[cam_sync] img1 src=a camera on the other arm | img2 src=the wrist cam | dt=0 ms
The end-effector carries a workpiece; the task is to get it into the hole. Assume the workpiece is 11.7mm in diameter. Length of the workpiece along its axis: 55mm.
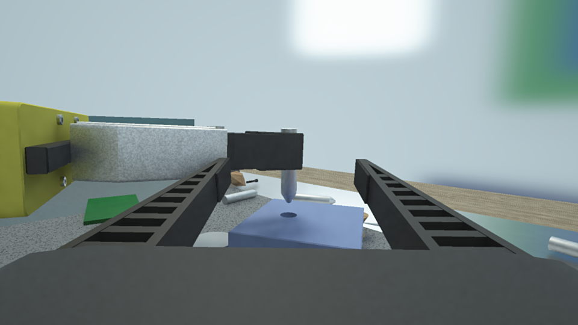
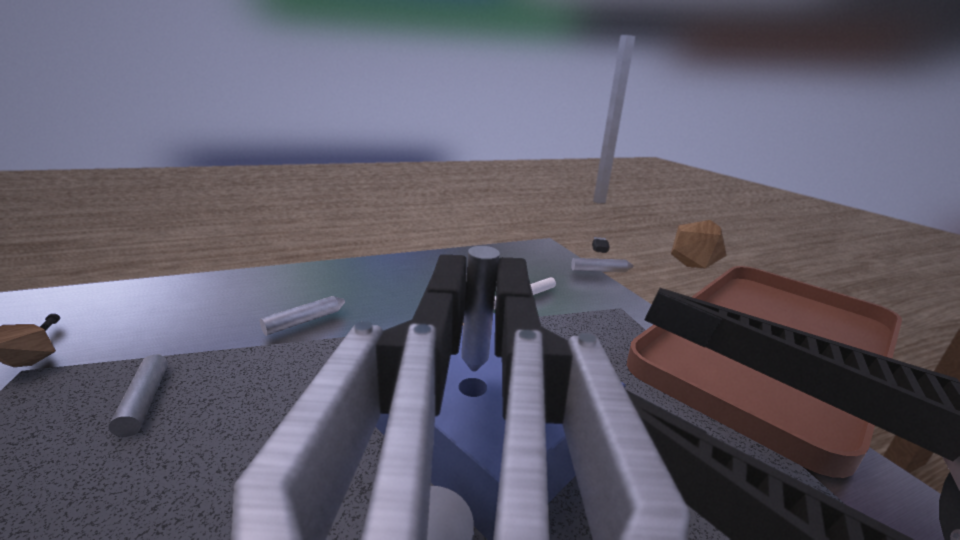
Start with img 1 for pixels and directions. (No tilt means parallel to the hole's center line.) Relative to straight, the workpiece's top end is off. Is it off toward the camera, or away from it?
toward
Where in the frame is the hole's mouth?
(288, 214)
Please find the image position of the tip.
(288, 202)
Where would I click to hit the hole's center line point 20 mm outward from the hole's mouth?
(289, 188)
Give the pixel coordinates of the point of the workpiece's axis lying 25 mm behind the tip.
(288, 169)
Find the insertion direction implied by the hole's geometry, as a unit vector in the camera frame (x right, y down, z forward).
[-0.02, 0.99, 0.13]
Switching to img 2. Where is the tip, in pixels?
(473, 369)
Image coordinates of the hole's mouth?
(472, 387)
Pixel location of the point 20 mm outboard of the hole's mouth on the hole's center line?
(475, 348)
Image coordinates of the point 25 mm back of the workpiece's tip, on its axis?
(478, 319)
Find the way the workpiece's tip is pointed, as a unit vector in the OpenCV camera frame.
[-0.07, 0.89, 0.44]
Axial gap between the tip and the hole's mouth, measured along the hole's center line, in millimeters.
10 mm
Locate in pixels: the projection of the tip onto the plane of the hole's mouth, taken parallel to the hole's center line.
(472, 387)
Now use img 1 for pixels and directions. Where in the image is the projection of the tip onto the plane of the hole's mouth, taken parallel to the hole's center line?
(288, 214)
